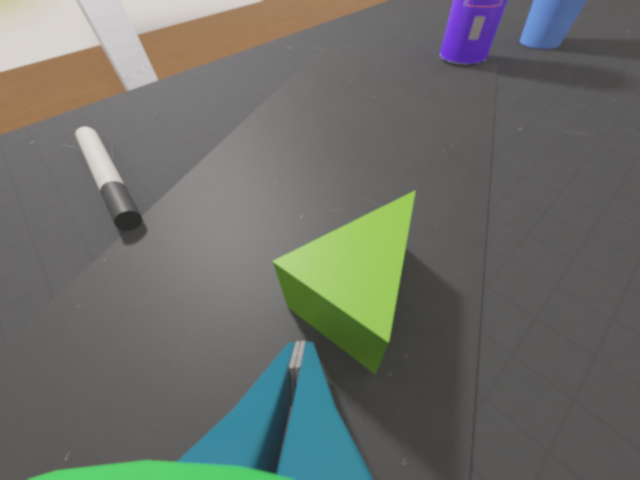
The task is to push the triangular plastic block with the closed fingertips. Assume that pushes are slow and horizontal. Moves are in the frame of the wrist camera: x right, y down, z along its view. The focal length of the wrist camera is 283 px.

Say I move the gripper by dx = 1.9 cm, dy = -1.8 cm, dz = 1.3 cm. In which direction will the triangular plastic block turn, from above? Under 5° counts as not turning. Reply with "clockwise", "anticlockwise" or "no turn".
no turn
